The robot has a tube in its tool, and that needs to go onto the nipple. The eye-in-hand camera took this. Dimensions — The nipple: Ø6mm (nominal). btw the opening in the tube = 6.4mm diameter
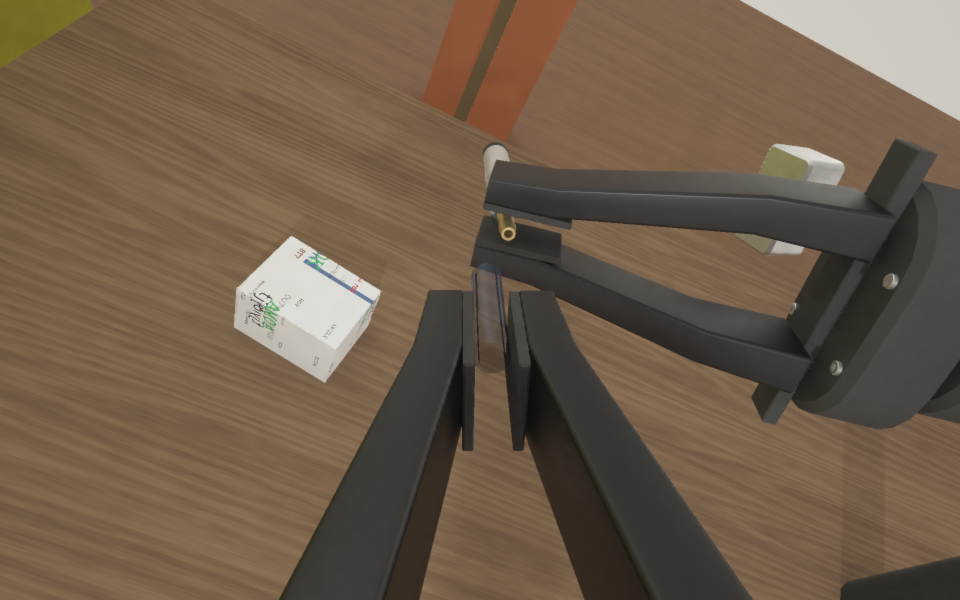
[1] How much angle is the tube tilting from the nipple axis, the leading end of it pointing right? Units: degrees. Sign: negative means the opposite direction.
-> 0

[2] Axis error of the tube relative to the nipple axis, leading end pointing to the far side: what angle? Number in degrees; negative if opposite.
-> 0
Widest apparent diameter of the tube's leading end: 30 px
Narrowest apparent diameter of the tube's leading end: 26 px
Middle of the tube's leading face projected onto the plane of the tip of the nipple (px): [483, 235]
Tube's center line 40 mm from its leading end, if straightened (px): [491, 356]
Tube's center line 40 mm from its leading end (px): [491, 356]
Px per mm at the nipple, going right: 3.0
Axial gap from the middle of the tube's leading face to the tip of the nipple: 28.8 mm
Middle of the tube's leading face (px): [486, 276]
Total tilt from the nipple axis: 0 deg
